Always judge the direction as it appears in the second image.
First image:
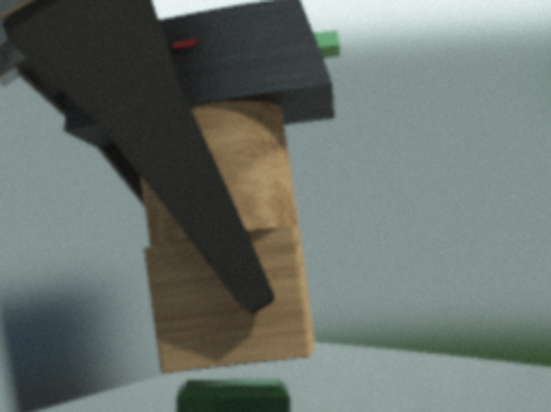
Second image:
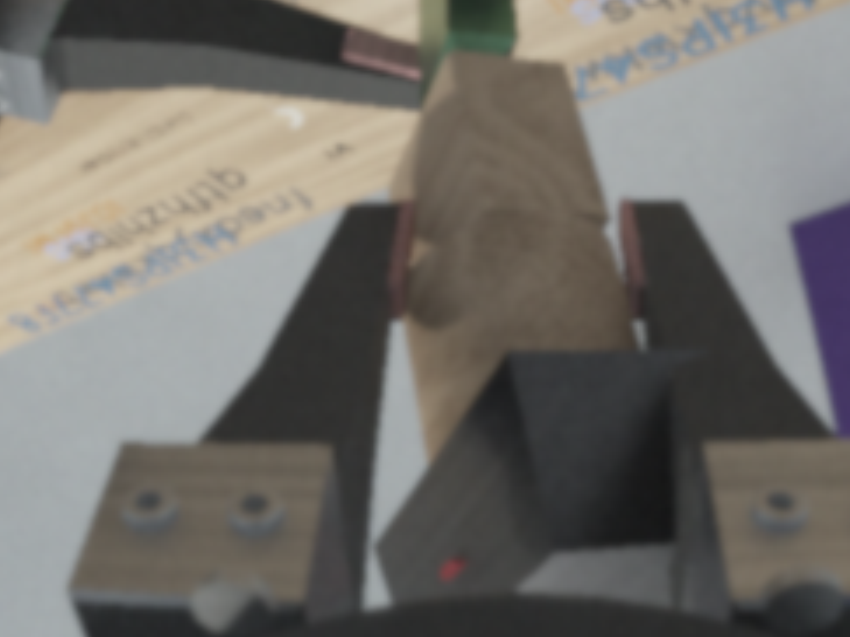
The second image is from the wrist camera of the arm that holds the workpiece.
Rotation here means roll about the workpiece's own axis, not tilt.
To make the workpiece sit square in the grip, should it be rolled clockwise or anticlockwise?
Anticlockwise
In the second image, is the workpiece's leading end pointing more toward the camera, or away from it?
Away
